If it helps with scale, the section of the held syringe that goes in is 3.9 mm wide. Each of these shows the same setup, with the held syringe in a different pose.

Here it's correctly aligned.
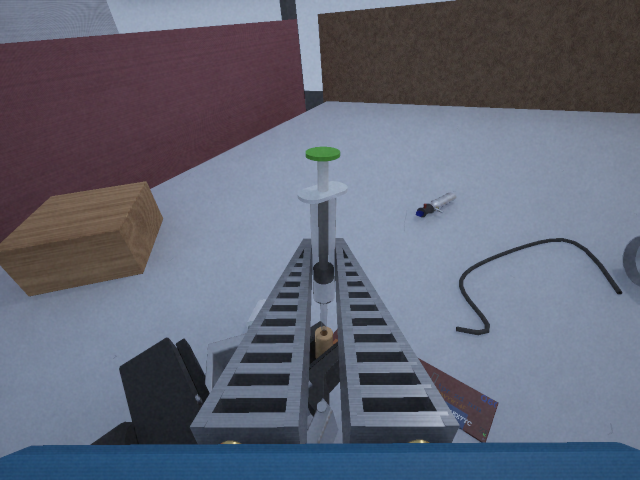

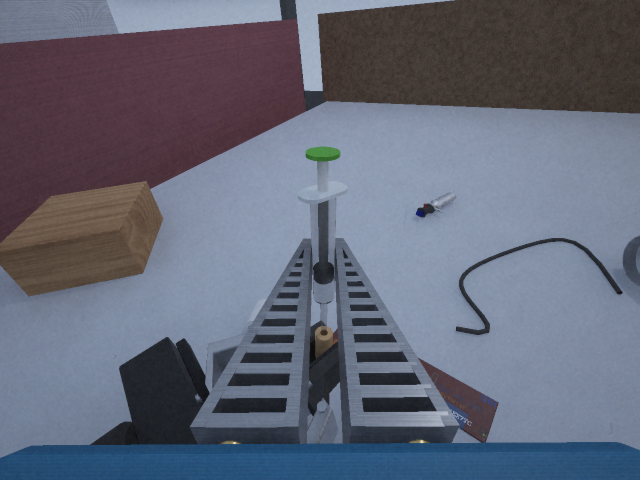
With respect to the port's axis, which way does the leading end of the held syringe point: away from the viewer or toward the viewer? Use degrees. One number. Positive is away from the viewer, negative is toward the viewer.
0
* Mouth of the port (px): (324, 332)
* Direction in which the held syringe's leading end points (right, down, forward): [0.01, 0.84, 0.54]
